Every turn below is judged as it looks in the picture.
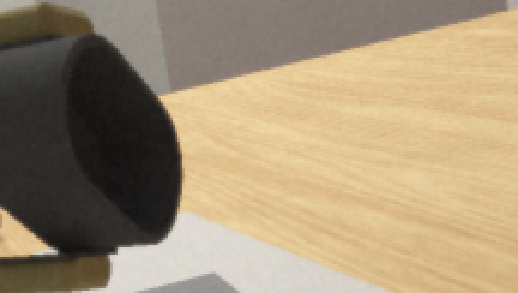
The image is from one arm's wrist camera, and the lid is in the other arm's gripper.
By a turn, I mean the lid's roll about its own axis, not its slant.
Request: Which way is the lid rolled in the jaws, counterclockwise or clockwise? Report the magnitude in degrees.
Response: clockwise, 28 deg
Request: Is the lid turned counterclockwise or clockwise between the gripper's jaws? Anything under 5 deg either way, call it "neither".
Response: clockwise
